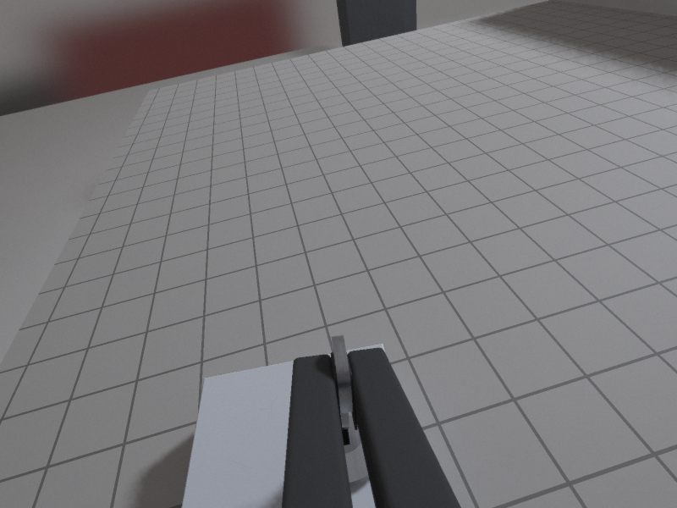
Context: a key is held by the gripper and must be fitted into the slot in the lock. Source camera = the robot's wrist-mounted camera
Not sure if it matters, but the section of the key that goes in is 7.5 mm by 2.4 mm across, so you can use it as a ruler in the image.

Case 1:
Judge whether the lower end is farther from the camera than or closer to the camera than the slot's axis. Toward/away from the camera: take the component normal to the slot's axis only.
farther
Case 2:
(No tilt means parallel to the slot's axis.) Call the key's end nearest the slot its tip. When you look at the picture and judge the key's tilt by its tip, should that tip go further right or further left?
The tip should go further right.
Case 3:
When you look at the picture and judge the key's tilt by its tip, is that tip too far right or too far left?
The tip is too far left.
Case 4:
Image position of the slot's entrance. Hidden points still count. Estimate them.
(344, 433)
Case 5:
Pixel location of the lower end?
(345, 426)
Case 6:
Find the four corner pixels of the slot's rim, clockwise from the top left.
(338, 422), (346, 421), (350, 444), (341, 446)
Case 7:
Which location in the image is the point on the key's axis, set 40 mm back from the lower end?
(340, 353)
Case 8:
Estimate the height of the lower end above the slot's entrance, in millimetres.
3.2 mm
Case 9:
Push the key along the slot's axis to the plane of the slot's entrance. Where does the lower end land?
(346, 430)
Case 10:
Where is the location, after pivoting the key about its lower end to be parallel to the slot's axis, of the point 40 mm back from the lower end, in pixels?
(324, 355)
